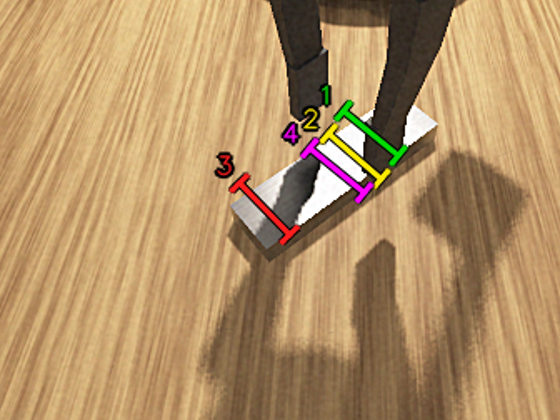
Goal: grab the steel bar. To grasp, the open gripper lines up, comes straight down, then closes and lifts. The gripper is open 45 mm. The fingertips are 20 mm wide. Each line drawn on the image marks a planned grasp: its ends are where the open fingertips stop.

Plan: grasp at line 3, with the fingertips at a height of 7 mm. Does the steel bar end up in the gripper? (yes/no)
no
